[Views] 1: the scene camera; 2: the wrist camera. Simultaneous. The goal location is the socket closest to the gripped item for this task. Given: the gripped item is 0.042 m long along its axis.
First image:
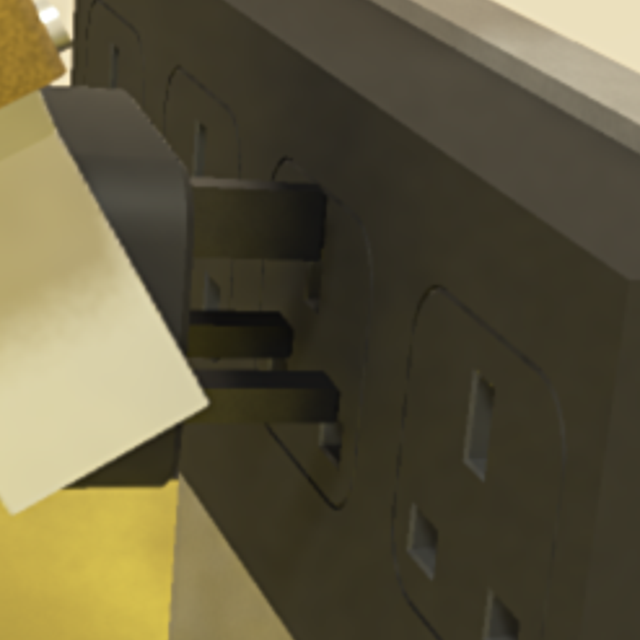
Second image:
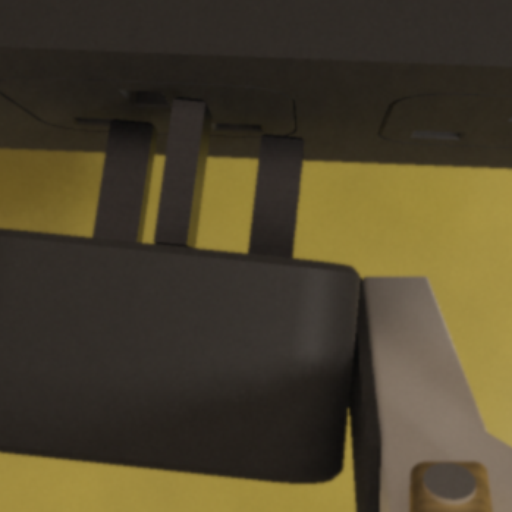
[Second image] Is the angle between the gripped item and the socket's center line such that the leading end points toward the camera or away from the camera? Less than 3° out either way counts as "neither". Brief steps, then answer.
If it were straight, the gripped item would be seen about 78° from end-on
It's seen about 79° from end-on
Its rear end leans 79 - 78 = 1° away from the camera, so its leading end points toward the camera
Answer: neither

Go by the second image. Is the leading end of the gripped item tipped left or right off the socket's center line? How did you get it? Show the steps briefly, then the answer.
Leading end at x=201, y=116
30 mm back along its center line: x=171, y=343
If it were straight, that would be at x=185, y=344
The difference has a component of 14.0 px left
At about 7.85 px/mm, that's 14.0 / 7.85 = 1.8 mm
Its rear end leans asin(1.8 / 30) = 3° that way, so its leading end points right
Answer: right

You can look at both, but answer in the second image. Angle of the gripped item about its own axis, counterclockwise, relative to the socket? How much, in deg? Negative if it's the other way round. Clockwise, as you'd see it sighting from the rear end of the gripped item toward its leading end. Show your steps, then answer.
Across its leading end, its midline runs from x=98, y=106 to x=304, y=126
Matched to the socket, that would run from x=98, y=106 to x=304, y=126
So it's rolled about 0°
Answer: 0

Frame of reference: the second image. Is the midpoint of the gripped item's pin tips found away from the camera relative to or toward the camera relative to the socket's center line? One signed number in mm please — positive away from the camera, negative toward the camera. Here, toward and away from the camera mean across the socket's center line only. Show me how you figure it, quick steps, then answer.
The second image: leading end at x=201, y=116, socket at x=156, y=111
The first image: leading end at x=316, y=286, socket at x=309, y=329
Let g be the gap along the axis, d the offset away from the second image's camera, and s the offset to the right in the second image
s ≈ 6.3 mm
In the second image it looks 0.2 mm out along the axis: 0.98 g + 0.21 d - 0.01 s = 0.2
In the first image it looks -4.9 mm across the axis (down is positive): 0.89 d + 0.46 s = -4.9
Solving: g = 2.1 mm, d = -8.8 mm
Answer: -8.8
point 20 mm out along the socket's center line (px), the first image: x=136, y=328
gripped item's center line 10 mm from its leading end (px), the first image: x=227, y=283
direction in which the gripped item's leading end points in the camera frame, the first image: [0.88, -0.01, 0.47]
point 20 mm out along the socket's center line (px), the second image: x=145, y=250
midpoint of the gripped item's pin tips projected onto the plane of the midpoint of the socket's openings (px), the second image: x=202, y=101
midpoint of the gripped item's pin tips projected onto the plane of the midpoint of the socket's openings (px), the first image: x=334, y=286
